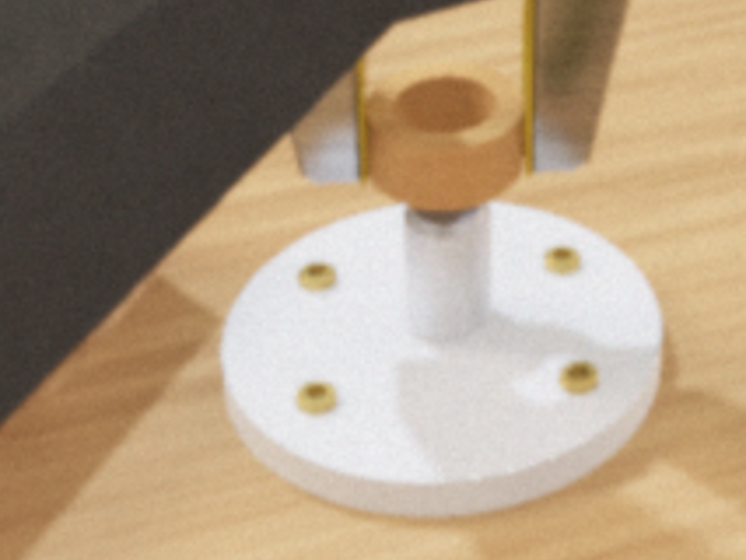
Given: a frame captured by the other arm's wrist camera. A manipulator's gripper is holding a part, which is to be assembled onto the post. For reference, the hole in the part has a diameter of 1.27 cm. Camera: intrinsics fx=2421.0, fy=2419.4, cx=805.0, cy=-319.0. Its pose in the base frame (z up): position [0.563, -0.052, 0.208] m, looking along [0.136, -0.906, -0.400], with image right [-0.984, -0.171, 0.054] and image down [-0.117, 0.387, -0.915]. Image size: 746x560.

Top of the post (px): (447,204)
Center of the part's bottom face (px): (445,165)
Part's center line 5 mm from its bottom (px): (445,131)
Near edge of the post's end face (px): (447,225)
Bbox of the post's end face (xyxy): [413, 184, 481, 225]
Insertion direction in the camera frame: [-0.05, 0.91, 0.40]
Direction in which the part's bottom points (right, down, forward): [-0.05, 0.92, 0.40]
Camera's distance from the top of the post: 31.5 cm
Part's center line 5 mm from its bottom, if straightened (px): (445,131)
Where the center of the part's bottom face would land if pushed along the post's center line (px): (446,207)
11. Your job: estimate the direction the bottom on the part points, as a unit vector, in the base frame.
[0.00, 0.00, -1.00]
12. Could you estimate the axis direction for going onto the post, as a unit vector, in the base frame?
[0.00, 0.00, -1.00]
